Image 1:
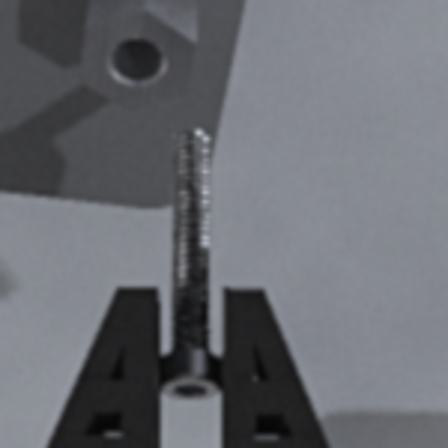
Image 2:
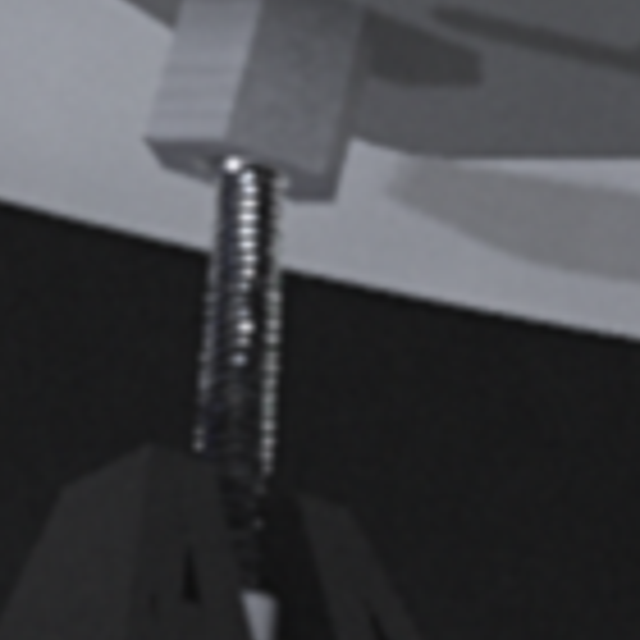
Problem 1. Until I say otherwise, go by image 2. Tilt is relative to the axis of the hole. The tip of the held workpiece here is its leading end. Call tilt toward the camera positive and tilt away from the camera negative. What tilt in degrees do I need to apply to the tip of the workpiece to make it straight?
+14.4°

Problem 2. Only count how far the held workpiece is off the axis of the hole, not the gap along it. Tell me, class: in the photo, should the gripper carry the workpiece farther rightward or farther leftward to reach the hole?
It should carry it farther leftward.

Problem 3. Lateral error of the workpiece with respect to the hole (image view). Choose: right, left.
Right

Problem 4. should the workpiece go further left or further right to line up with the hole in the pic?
further left

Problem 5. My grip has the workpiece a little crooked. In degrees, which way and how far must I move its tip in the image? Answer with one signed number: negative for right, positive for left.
-10.5°

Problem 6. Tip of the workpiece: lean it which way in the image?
Right

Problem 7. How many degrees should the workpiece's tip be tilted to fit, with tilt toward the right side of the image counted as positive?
10.5°

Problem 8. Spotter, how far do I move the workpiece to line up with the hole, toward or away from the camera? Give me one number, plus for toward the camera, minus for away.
-10 mm

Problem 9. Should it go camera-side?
No.
